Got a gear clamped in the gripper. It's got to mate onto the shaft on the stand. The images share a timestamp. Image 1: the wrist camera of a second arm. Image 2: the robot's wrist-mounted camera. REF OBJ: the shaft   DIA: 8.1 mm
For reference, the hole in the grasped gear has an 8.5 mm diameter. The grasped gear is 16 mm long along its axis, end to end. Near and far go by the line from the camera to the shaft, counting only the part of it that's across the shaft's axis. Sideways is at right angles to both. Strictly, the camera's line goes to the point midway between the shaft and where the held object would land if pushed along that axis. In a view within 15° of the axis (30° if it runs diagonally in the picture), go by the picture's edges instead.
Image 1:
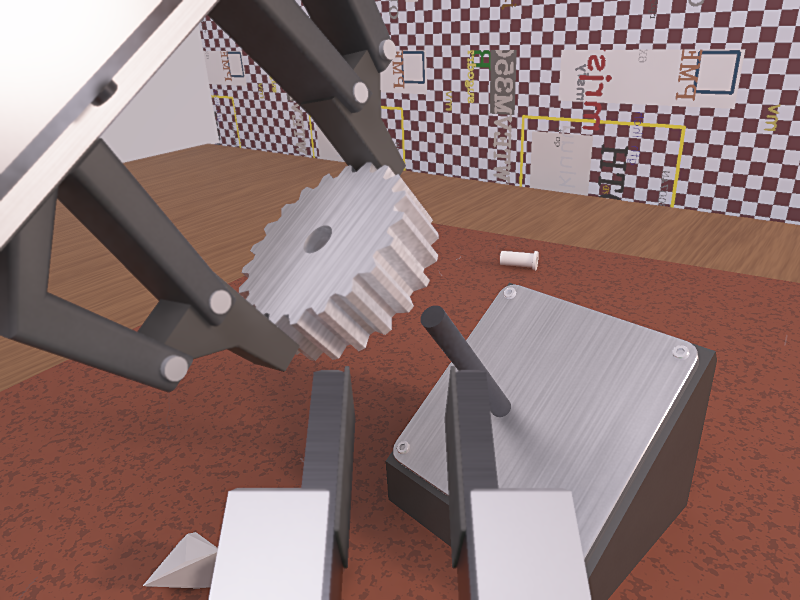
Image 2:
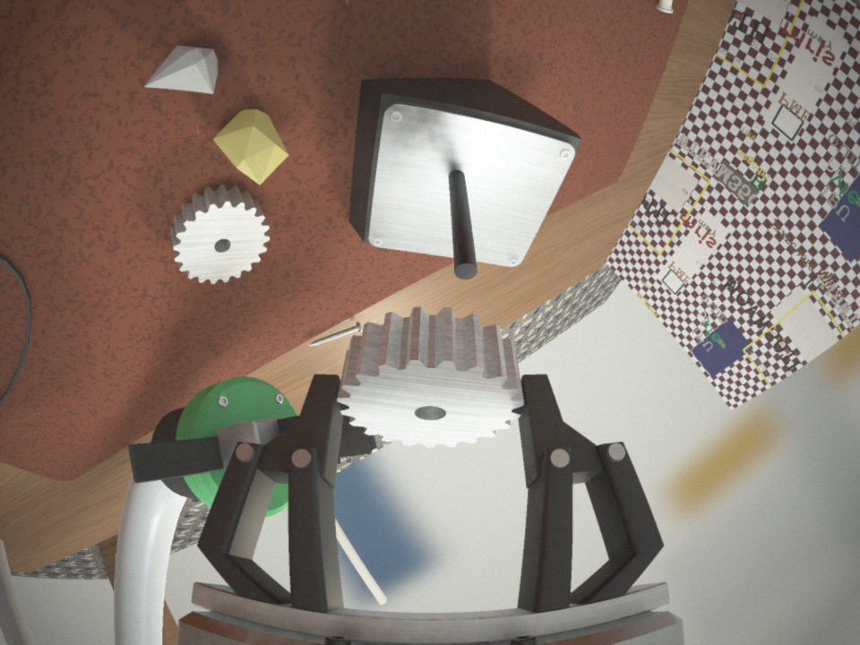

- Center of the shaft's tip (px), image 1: (432, 316)
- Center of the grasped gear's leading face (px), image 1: (354, 276)
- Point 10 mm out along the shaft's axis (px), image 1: (418, 297)
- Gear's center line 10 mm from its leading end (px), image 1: (331, 253)
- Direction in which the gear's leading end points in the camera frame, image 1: [0.52, 0.56, 0.65]
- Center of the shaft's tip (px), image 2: (465, 271)
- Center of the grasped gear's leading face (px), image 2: (431, 365)
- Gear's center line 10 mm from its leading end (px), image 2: (430, 395)
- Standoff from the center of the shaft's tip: 0.0371 m
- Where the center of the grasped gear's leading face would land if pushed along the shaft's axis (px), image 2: (431, 272)
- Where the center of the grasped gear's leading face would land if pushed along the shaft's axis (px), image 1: (416, 350)
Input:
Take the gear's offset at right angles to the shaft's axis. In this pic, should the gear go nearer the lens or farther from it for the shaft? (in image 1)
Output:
Farther
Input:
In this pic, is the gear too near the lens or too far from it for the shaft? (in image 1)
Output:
Too near
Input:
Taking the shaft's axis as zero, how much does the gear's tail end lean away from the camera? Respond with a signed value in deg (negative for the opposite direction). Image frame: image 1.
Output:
3.7
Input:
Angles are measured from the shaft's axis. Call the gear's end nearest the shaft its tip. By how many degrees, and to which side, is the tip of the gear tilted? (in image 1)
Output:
3.5° to the right
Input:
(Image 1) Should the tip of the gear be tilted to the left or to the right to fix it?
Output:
The tip should be tilted to the left.
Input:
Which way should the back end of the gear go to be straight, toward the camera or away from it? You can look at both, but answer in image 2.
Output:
Away from the camera, by 5.0°.
